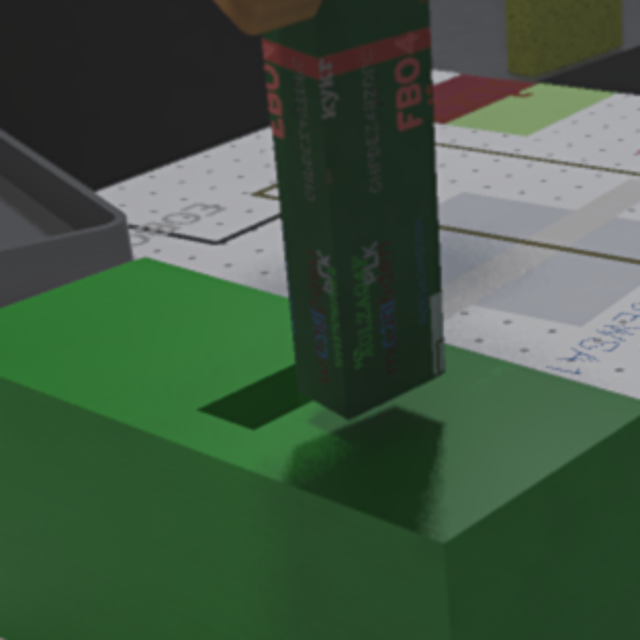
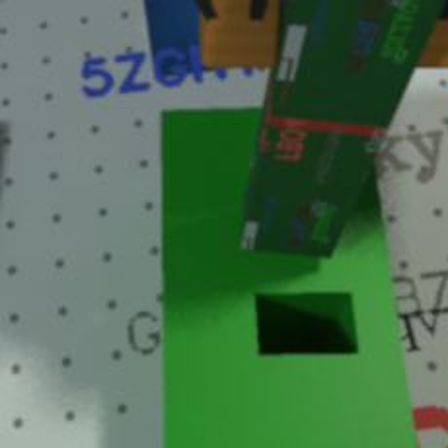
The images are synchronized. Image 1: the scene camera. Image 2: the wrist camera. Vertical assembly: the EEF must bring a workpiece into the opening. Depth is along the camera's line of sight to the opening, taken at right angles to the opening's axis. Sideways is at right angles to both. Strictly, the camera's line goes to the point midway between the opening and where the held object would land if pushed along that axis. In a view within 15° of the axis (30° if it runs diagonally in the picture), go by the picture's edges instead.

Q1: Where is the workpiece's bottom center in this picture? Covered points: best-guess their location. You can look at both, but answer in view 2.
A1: (285, 232)
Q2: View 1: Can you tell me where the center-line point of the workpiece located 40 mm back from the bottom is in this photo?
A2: (351, 79)
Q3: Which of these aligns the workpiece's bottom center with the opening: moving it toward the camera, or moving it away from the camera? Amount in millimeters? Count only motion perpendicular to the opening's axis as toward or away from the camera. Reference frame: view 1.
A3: Away, 10 mm
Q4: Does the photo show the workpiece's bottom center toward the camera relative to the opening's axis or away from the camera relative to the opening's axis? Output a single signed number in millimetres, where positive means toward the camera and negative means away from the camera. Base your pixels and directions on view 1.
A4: +10
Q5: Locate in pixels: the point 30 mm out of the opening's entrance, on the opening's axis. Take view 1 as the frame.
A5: (247, 172)
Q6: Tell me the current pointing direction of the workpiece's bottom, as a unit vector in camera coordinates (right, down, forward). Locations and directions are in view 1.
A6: [-0.03, 0.86, 0.51]
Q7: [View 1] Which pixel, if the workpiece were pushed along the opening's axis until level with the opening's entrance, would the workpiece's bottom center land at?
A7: (376, 416)
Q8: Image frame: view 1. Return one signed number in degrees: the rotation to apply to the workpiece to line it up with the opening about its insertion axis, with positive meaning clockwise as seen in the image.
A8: -7
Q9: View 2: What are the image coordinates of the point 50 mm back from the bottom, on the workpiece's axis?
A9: (334, 73)
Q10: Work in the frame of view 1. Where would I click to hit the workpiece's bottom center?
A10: (373, 388)
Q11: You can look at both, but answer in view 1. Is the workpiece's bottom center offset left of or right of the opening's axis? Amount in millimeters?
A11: Right, 12 mm
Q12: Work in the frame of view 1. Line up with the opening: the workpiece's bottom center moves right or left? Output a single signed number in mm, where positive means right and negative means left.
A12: -12
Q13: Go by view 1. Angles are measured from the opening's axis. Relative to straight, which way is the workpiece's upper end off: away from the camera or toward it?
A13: Its upper end is off toward the camera.
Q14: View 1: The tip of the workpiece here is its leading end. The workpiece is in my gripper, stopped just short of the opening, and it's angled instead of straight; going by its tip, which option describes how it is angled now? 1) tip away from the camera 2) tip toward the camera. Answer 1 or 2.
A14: 1
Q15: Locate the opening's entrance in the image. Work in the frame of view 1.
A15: (275, 395)
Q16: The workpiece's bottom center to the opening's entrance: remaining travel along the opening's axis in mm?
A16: 4 mm
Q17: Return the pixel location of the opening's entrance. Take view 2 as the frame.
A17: (305, 323)
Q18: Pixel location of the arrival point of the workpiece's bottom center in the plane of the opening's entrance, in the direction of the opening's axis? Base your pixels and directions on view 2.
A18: (283, 239)
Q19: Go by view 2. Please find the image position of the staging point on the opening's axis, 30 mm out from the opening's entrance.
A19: (327, 272)
